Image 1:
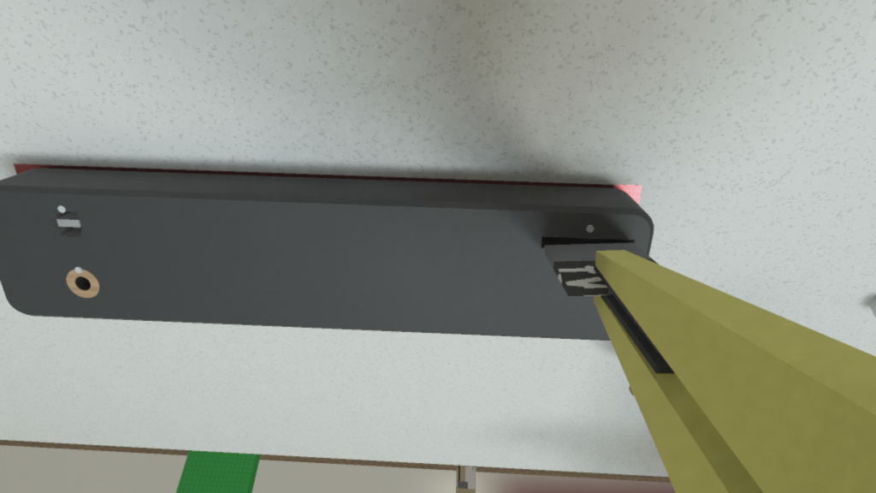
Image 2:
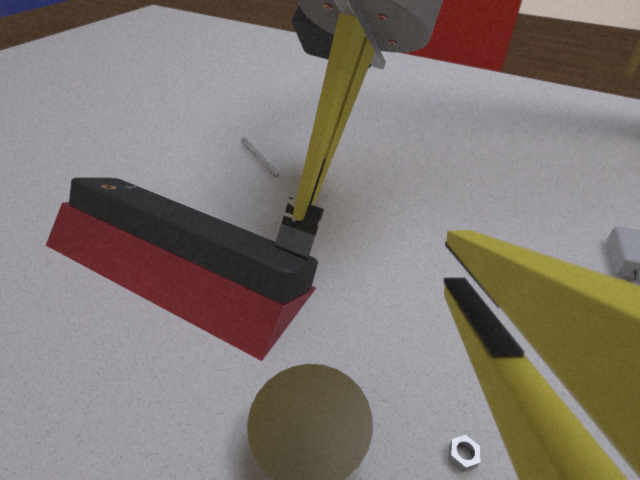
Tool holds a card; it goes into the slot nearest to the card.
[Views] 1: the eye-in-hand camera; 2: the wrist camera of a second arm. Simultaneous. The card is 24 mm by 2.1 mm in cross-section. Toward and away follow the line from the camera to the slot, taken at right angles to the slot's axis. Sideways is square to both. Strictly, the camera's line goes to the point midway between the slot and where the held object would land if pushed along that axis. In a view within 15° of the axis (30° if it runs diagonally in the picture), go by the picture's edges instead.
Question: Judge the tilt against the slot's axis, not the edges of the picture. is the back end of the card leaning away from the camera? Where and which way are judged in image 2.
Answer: yes
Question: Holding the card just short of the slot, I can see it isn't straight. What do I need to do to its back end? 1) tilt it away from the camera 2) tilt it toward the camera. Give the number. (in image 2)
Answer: 2
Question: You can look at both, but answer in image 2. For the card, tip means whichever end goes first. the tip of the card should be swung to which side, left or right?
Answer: right
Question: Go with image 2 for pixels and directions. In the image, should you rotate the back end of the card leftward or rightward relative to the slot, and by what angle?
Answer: Leftward, 3°
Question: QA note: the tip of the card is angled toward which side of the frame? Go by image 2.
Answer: Left
